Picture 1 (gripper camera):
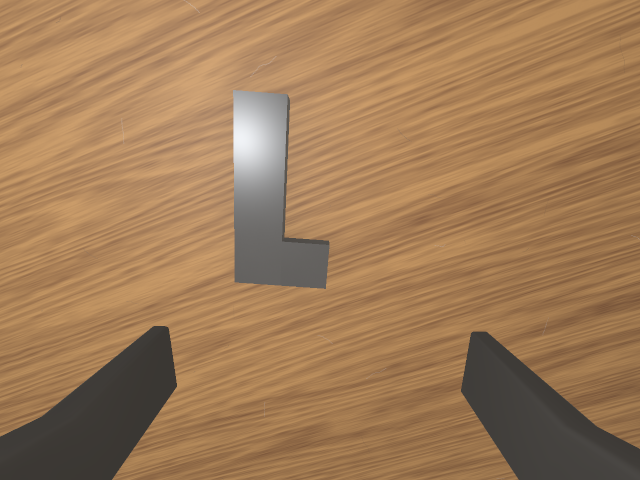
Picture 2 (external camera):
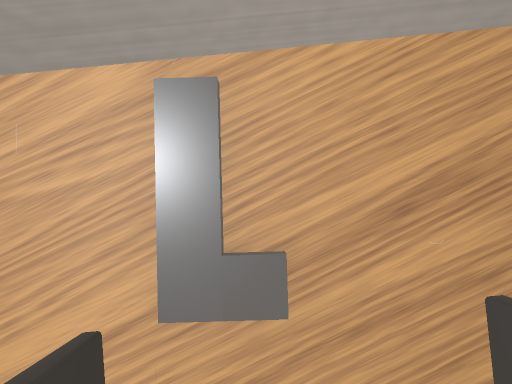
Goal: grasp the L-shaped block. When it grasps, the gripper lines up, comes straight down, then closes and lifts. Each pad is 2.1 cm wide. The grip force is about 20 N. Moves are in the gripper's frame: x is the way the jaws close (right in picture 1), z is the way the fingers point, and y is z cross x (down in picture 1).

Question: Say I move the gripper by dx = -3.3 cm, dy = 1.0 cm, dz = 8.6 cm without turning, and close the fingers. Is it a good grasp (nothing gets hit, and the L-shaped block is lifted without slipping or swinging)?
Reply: Yes
